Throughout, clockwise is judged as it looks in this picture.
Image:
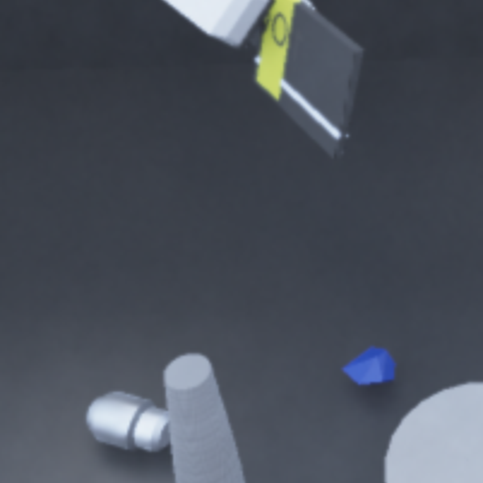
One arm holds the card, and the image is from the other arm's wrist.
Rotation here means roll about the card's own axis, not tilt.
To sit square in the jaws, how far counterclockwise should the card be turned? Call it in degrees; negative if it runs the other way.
-30
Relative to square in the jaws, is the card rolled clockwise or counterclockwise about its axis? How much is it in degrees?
Counterclockwise, 30 deg
